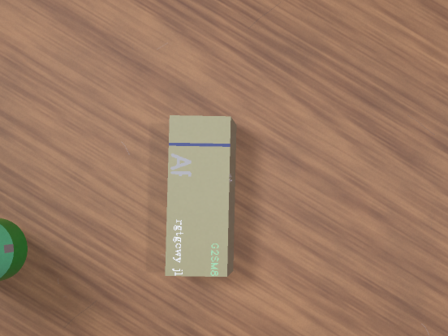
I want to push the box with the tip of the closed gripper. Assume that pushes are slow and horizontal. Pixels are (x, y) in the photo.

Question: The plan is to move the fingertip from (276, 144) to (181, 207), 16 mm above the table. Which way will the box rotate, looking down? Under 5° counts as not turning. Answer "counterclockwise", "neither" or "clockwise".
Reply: counterclockwise
